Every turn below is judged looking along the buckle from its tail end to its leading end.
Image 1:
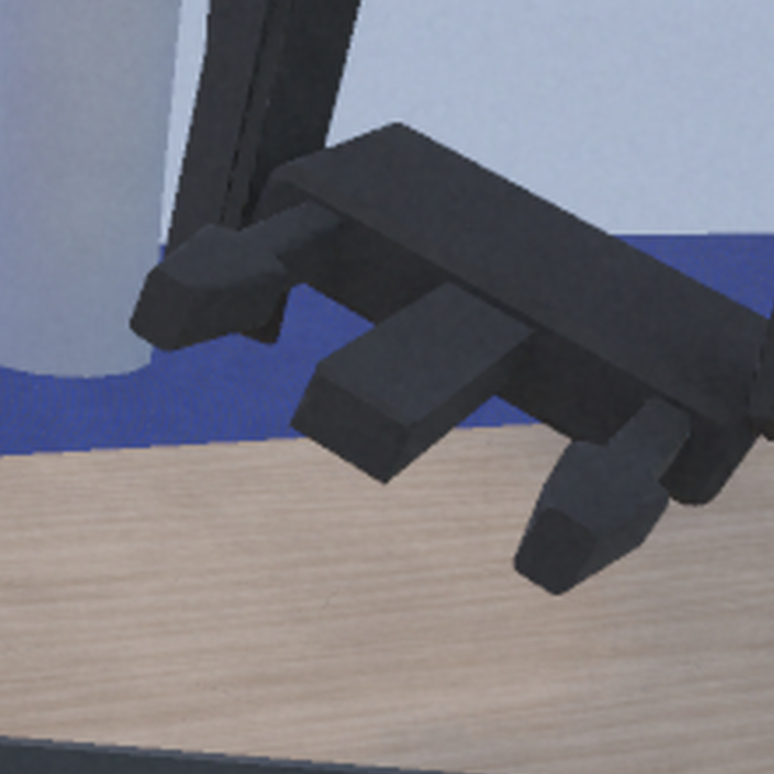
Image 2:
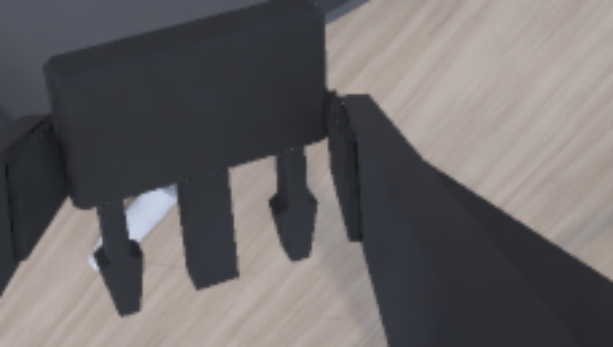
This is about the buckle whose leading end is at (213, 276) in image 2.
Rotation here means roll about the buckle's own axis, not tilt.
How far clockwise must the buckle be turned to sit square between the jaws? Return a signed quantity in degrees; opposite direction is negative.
20
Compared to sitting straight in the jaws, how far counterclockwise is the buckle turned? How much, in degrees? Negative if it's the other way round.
20
